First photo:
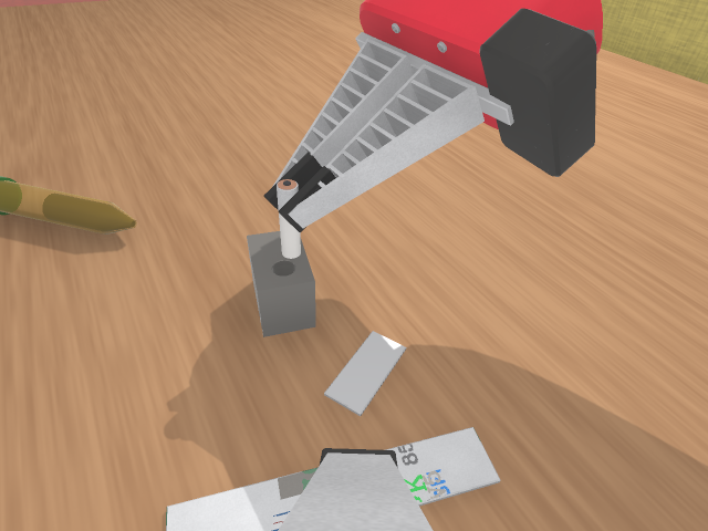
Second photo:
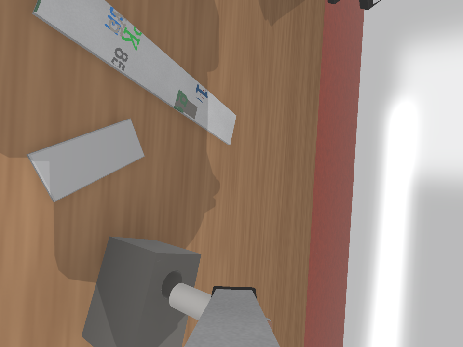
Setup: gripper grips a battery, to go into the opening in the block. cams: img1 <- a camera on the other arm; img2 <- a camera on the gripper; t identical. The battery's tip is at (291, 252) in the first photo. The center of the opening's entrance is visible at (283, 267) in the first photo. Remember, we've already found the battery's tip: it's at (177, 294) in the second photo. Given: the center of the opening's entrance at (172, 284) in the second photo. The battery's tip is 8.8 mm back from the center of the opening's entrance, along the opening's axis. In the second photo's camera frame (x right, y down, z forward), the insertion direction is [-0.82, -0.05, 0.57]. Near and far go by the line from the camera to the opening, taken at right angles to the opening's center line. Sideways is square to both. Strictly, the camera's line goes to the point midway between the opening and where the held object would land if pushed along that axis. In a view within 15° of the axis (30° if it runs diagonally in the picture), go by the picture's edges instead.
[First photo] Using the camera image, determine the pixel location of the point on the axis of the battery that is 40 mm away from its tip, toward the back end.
(287, 191)
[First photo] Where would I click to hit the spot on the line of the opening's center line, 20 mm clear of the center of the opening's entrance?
(281, 240)
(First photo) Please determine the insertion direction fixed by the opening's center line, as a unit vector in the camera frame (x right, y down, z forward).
[-0.04, 0.75, 0.66]
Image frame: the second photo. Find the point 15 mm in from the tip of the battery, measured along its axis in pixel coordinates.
(202, 306)
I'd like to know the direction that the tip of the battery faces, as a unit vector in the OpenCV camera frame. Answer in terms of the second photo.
[-0.82, -0.05, 0.57]
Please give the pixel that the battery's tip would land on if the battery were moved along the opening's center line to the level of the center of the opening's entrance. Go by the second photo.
(164, 288)
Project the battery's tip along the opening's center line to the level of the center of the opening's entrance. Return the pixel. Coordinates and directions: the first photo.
(292, 264)
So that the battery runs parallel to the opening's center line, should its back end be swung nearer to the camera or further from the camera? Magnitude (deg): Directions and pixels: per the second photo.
0°
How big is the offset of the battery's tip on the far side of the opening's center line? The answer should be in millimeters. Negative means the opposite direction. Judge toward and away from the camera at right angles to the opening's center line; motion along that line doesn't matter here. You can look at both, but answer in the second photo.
-4
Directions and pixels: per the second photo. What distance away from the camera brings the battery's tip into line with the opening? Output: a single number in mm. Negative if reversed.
+4
